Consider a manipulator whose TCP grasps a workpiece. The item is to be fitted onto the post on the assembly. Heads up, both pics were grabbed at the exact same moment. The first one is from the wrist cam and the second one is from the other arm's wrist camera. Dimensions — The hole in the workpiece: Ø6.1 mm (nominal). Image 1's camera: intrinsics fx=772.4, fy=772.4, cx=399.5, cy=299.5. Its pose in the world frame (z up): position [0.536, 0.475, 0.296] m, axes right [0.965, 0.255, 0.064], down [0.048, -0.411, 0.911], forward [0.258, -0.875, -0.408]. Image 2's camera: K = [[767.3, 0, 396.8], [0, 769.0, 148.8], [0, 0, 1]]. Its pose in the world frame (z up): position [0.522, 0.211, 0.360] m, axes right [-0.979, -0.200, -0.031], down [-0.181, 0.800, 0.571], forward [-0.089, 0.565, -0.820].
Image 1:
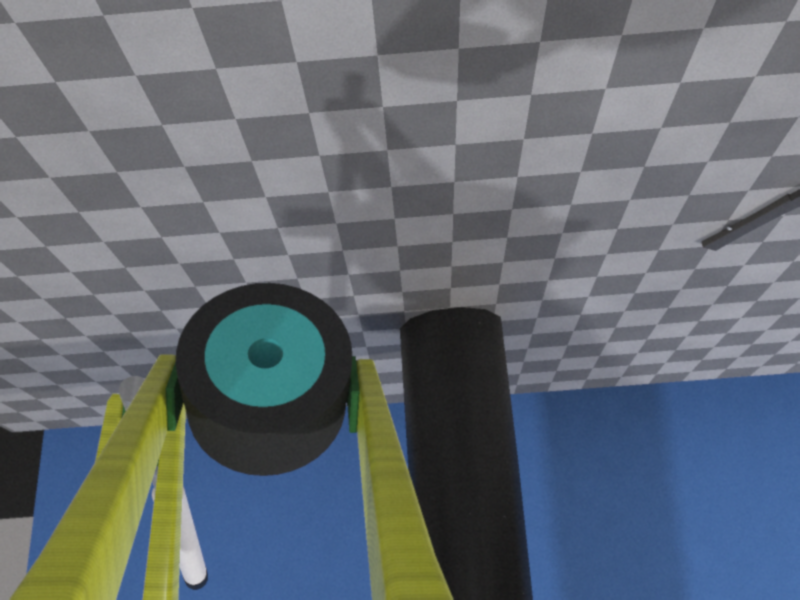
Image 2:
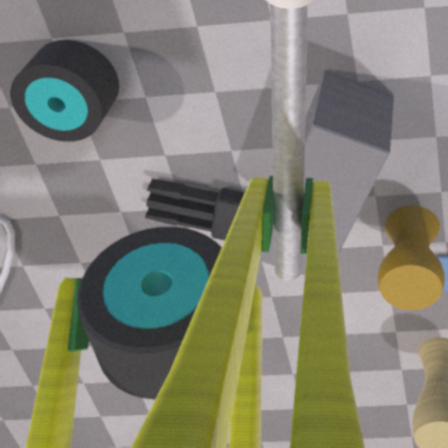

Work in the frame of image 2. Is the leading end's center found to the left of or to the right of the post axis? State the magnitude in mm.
Left, 26 mm
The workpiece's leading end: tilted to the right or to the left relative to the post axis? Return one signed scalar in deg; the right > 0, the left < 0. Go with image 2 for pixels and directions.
-2.1
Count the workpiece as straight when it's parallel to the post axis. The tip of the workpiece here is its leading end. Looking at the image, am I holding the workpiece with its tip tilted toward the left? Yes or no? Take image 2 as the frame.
Yes
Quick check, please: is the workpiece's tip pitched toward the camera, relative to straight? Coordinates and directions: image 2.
Yes
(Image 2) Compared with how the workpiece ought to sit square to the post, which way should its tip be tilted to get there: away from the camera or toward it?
Away from the camera
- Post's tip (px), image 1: (133, 388)
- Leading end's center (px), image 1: (267, 403)
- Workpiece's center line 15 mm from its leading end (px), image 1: (266, 364)
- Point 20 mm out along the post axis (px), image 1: (117, 339)
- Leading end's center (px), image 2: (156, 283)
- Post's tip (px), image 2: (288, 269)
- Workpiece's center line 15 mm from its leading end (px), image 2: (167, 324)
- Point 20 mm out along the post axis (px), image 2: (288, 327)
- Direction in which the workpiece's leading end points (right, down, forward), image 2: [0.07, -0.70, -0.71]
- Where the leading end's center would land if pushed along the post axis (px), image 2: (155, 275)
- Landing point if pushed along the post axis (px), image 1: (267, 408)
